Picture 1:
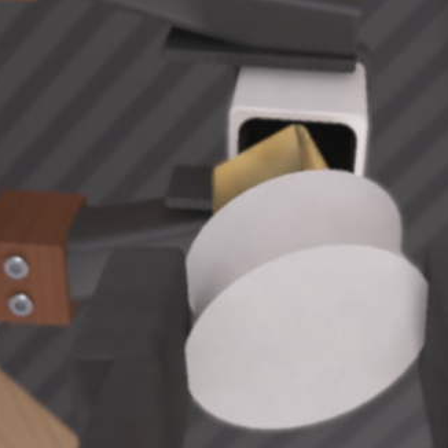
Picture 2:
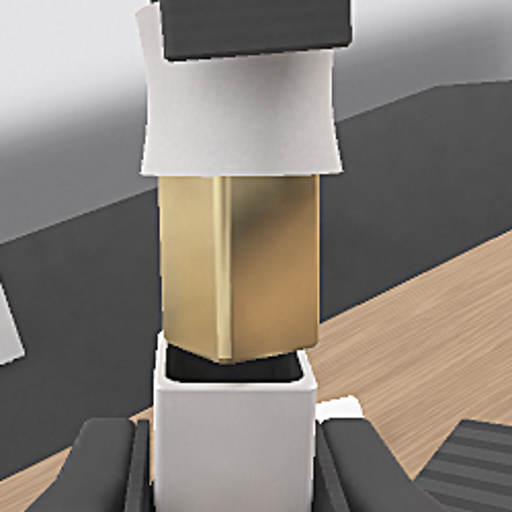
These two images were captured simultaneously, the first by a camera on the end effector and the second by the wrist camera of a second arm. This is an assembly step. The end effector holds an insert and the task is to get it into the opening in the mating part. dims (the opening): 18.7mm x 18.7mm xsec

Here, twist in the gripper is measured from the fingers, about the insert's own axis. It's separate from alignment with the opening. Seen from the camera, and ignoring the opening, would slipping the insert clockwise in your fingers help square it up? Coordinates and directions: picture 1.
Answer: Yes
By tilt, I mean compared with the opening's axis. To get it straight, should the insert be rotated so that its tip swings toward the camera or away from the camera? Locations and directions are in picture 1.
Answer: Toward the camera
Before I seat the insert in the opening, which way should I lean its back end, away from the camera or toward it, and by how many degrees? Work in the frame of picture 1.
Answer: Away from the camera, by 2 degrees.
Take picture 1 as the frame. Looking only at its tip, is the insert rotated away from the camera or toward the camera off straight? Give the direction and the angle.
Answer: Away from the camera, 2°
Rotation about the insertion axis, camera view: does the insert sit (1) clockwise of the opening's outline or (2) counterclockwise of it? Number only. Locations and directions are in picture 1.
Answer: 2
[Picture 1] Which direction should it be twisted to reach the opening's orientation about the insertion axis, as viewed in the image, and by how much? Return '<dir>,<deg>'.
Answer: clockwise,32
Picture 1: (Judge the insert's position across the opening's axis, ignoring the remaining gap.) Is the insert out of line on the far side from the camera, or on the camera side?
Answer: On the far side from the camera, 1.0 mm.
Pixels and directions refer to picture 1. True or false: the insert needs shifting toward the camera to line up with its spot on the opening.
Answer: True
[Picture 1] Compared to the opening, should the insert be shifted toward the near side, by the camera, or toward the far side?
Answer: Toward the near side, 1.0 mm.
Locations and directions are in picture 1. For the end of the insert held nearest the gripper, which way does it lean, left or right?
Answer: right
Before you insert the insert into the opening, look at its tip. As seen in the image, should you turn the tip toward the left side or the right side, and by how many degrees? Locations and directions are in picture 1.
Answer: The right side, 7 degrees
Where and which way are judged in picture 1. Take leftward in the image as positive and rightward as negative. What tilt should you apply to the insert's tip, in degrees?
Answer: -7°
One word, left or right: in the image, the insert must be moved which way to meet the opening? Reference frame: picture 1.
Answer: right
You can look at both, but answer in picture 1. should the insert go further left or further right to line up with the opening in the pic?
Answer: further right
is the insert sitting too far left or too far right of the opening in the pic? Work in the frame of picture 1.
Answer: too far left
